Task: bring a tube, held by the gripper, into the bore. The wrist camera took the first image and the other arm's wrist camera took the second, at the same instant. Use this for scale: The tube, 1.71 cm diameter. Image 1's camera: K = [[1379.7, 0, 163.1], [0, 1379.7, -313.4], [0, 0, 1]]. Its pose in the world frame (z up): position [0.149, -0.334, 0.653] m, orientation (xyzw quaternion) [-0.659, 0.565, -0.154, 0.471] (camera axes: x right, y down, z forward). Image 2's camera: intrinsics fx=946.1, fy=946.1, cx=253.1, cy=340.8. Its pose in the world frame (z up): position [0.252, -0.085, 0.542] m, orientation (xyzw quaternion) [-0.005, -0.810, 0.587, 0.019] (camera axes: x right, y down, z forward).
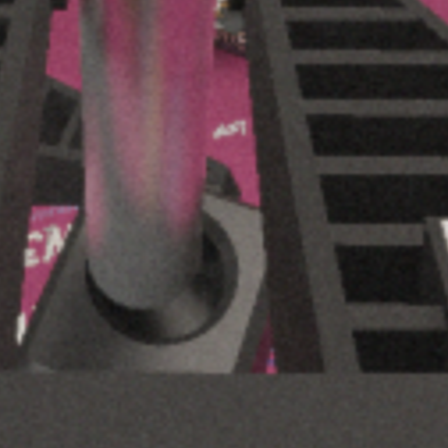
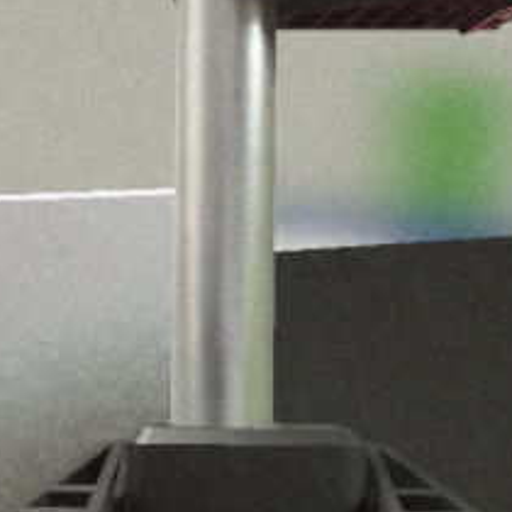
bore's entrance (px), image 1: (162,268)
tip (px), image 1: (144,253)
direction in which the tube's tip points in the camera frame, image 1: [-0.02, 0.77, 0.64]
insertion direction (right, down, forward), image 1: [-0.02, 0.77, 0.64]
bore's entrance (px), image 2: (229,425)
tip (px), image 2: (221,425)
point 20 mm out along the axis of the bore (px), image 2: (230,308)
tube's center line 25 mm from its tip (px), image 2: (223,276)
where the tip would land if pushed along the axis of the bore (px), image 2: (221,426)
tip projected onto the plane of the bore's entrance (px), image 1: (144,253)
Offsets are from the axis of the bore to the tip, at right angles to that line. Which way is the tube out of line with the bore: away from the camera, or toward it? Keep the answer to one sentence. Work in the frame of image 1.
It is out of line away from the camera.
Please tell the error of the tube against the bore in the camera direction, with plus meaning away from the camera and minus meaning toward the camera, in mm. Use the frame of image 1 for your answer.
+2 mm
